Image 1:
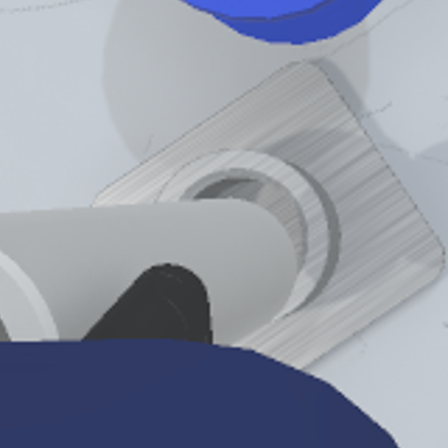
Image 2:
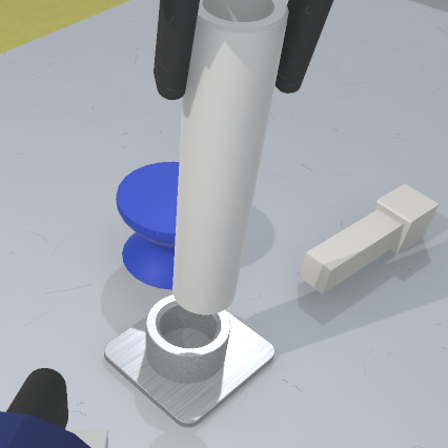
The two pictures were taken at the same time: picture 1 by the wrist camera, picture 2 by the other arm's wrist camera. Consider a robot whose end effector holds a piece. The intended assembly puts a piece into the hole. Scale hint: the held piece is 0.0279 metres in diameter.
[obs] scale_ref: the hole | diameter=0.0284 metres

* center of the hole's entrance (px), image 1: (238, 238)
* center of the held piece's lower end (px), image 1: (228, 266)
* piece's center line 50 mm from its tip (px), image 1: (146, 292)
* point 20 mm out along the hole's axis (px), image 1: (216, 239)
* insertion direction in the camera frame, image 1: [-0.02, -0.03, 1.00]
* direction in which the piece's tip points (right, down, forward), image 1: [0.00, -0.08, 1.00]
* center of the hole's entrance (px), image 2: (188, 322)
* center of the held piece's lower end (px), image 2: (203, 290)
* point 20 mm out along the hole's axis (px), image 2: (191, 293)
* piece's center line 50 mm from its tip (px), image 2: (214, 199)
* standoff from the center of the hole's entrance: 27 mm
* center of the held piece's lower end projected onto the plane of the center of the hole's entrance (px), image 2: (199, 330)
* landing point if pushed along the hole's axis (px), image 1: (256, 262)
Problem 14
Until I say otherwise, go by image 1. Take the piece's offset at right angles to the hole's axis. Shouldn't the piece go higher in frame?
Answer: Yes
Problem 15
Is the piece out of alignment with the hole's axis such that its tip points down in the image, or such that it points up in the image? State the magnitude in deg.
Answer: up, 3°
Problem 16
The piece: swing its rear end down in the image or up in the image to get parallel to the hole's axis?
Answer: up
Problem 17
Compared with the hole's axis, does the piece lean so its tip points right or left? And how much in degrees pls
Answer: right, 1°
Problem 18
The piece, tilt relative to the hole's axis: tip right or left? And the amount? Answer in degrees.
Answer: right, 1°
